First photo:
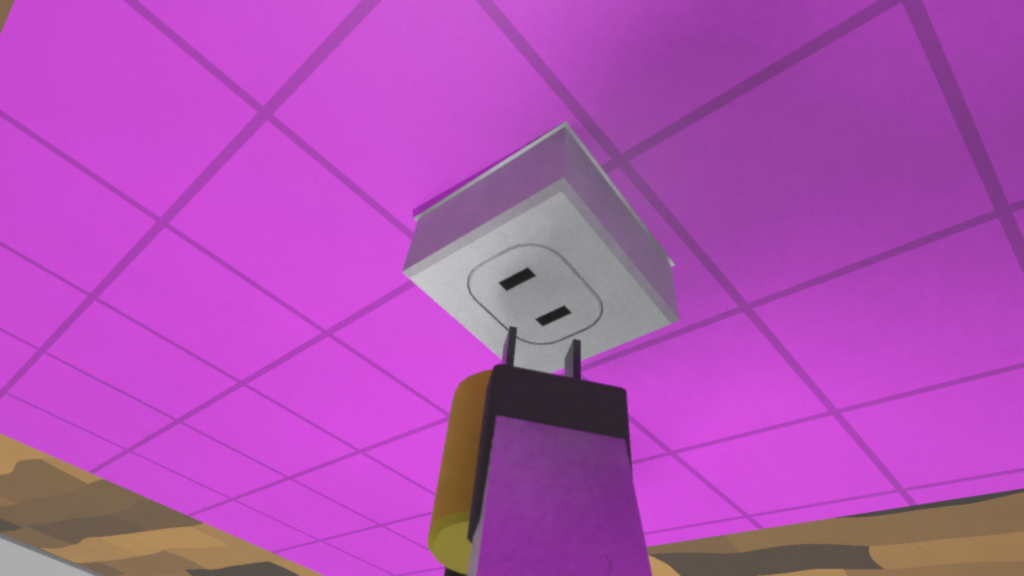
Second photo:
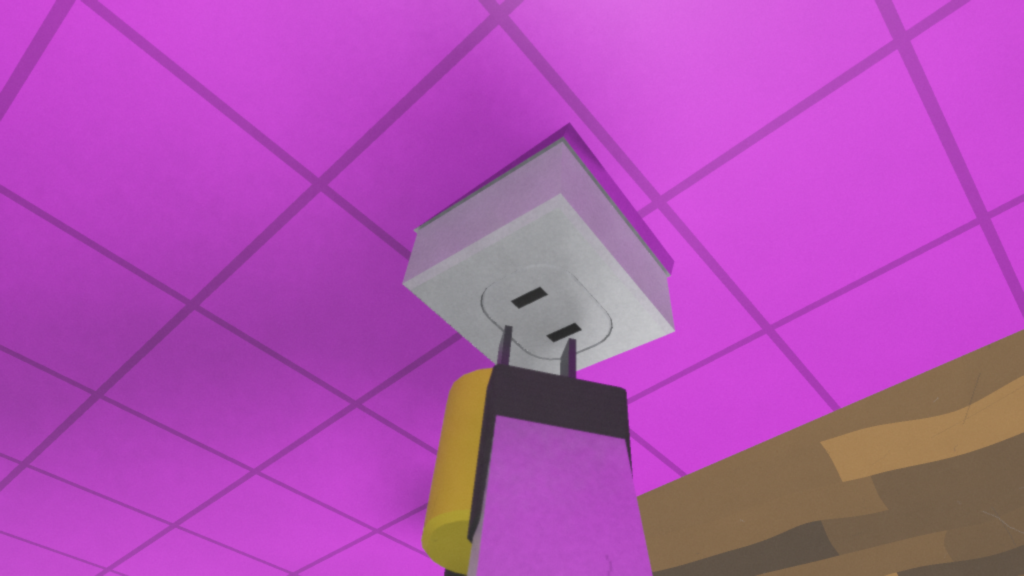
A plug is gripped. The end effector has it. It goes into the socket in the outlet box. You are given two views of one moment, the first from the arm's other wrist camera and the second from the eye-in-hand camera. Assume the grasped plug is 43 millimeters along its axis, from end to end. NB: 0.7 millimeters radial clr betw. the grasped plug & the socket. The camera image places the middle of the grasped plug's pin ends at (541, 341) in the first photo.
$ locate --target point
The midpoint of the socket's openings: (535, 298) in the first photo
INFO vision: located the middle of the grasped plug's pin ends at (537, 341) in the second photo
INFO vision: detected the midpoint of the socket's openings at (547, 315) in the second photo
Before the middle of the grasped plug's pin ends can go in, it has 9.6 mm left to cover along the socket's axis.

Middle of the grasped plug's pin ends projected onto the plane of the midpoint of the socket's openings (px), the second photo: (539, 306)
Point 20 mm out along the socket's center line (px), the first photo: (530, 374)
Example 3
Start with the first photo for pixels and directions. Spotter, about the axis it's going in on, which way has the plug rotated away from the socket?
Counterclockwise
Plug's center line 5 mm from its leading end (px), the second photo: (536, 360)
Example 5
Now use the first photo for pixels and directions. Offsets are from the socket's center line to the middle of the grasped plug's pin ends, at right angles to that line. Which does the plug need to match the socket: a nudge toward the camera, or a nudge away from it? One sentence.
It needs a nudge toward the camera.
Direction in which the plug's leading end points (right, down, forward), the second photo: [0.07, -0.69, 0.72]
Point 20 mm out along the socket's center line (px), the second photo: (543, 392)
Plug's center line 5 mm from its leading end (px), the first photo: (540, 361)
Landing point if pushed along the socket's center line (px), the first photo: (543, 307)
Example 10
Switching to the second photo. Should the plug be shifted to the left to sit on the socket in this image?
No
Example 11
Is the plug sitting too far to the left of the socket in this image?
Yes
